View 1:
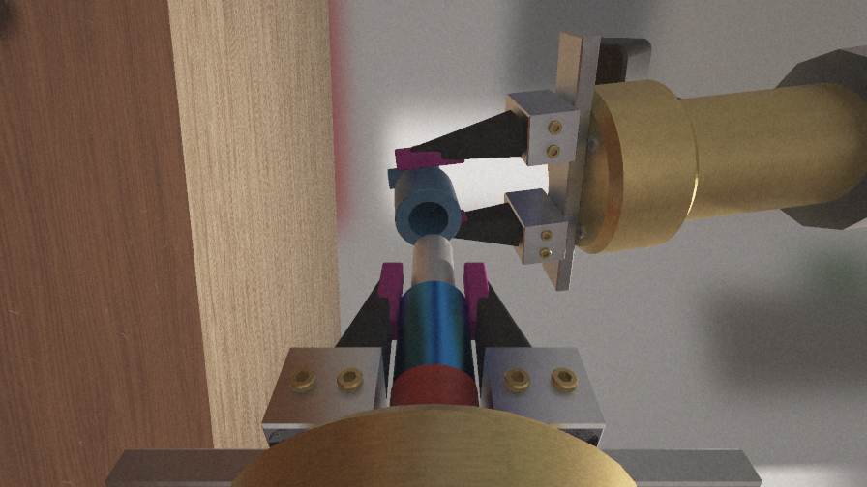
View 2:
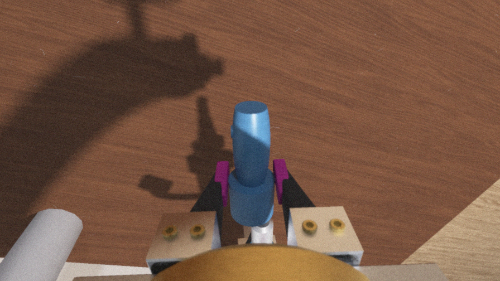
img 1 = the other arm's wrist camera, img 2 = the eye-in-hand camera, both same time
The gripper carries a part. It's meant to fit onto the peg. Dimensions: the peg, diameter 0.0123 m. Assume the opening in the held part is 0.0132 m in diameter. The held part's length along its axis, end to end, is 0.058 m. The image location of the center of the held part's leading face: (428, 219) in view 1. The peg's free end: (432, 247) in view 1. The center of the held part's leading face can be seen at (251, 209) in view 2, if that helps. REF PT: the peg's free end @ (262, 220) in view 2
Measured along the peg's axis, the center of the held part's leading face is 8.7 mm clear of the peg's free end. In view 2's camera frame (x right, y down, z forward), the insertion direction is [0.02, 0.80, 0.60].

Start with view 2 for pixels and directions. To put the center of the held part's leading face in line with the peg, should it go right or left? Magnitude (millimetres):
5.3 mm right
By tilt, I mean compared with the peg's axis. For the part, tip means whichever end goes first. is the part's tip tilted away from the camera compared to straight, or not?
no
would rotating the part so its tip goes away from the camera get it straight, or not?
yes
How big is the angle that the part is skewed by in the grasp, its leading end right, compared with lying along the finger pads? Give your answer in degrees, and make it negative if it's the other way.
-1.3
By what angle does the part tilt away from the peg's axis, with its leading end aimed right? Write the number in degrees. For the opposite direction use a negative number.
-0.7
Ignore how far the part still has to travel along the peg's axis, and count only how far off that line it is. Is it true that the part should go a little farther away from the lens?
No
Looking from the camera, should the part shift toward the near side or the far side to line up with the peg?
Near side
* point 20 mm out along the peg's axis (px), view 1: (432, 217)
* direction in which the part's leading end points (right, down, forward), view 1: [0.09, 0.52, -0.85]
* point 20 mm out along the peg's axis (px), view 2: (262, 196)
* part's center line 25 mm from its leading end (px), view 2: (251, 171)
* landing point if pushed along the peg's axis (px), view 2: (252, 219)
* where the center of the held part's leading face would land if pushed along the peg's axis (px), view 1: (428, 233)
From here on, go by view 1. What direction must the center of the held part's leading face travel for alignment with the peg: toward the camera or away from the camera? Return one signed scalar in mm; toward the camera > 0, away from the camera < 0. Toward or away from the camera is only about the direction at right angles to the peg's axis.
-5.2
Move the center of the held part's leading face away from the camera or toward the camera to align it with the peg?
away
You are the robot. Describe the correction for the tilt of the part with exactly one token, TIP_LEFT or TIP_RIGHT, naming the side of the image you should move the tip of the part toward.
TIP_LEFT
